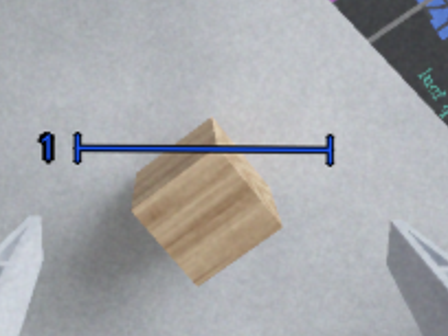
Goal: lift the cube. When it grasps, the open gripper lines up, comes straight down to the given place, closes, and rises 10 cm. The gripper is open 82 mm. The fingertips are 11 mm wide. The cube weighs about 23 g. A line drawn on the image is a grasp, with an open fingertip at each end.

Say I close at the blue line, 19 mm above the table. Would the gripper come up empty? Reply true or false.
true
